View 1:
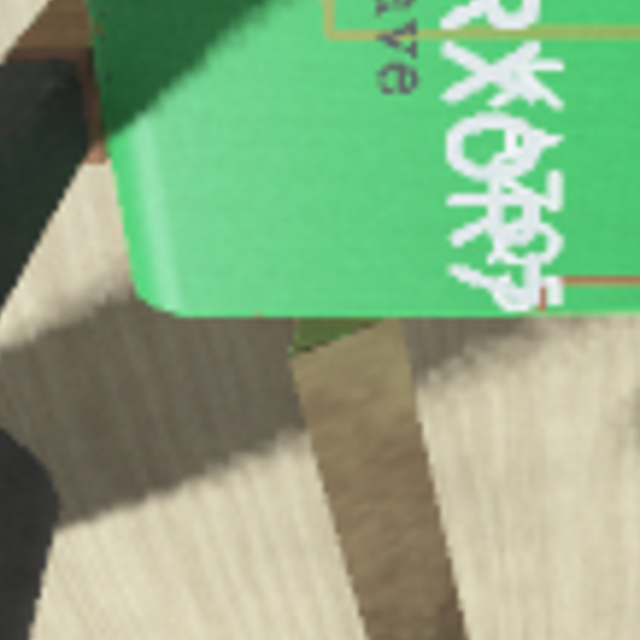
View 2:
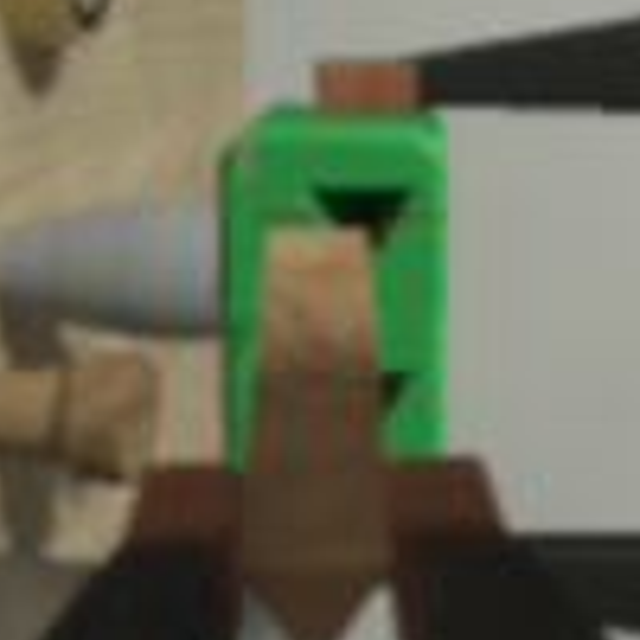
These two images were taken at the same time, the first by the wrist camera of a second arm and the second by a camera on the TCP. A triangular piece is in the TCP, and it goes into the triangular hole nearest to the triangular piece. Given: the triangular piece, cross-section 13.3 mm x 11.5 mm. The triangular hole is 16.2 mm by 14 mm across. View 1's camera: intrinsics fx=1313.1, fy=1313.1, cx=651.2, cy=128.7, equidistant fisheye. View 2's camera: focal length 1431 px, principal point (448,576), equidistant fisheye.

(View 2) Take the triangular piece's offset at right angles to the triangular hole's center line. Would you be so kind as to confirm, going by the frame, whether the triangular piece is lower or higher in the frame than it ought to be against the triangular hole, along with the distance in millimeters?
Lower, 2.8 mm
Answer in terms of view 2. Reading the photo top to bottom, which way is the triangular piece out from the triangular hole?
Toward the bottom
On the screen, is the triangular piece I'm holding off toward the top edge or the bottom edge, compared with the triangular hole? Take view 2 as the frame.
bottom
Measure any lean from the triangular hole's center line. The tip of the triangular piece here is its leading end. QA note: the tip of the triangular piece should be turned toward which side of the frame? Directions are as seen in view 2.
Right
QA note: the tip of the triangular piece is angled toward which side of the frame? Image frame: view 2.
Left
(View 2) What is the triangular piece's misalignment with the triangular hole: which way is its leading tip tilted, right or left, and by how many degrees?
Left, 4 degrees
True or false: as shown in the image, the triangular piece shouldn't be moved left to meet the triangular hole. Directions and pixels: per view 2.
True
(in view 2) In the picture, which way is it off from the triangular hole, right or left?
left
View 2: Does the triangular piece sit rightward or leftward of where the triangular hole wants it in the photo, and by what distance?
Leftward, 5.2 mm
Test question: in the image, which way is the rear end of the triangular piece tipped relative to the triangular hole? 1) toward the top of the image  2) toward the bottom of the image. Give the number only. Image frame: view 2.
2
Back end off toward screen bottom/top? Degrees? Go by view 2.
Toward screen bottom, 6°
